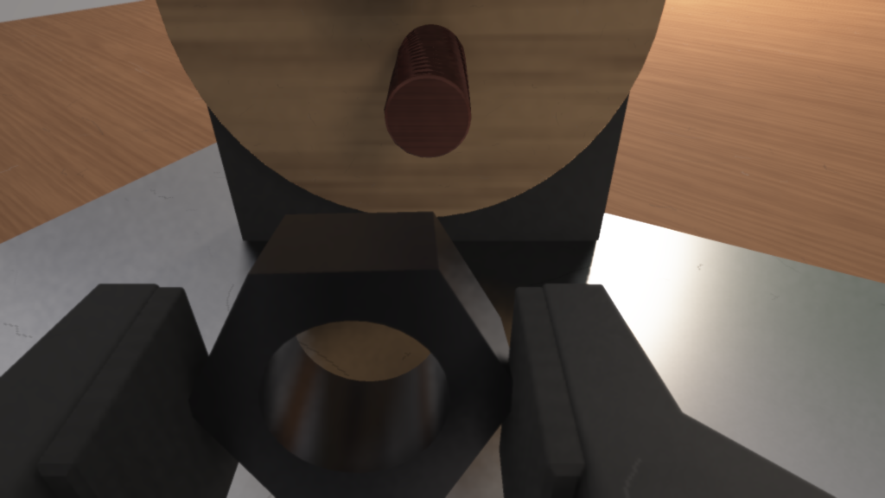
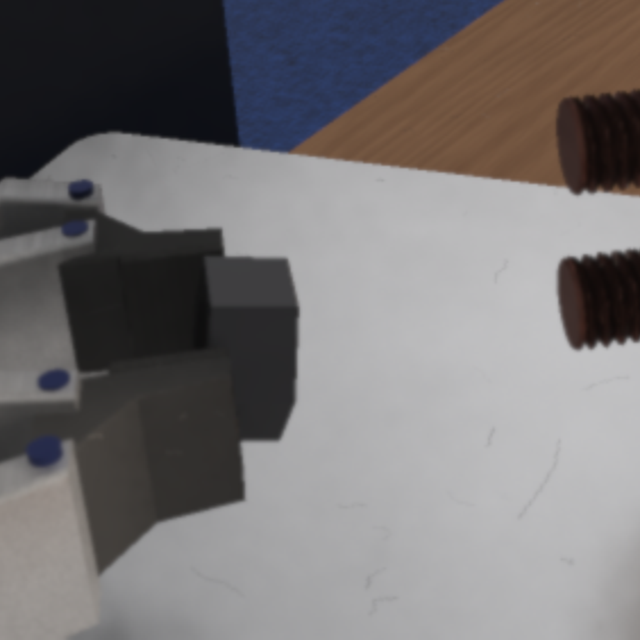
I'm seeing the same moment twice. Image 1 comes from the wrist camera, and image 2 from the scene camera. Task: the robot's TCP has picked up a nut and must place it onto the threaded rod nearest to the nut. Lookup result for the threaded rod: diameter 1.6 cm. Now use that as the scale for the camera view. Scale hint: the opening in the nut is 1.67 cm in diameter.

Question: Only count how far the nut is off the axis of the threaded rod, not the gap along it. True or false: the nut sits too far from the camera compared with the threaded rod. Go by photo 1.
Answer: True

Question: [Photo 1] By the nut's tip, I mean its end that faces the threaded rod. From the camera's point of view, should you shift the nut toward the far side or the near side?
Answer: The near side

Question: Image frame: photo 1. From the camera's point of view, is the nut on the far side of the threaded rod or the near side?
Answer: The far side

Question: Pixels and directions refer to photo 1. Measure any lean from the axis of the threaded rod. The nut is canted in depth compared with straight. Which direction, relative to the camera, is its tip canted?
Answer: Away from the camera

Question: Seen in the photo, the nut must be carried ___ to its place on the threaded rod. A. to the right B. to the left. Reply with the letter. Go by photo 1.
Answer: A

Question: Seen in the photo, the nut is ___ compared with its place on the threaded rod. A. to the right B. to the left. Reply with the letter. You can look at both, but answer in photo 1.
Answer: B

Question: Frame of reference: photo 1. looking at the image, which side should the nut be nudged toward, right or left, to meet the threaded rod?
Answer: right
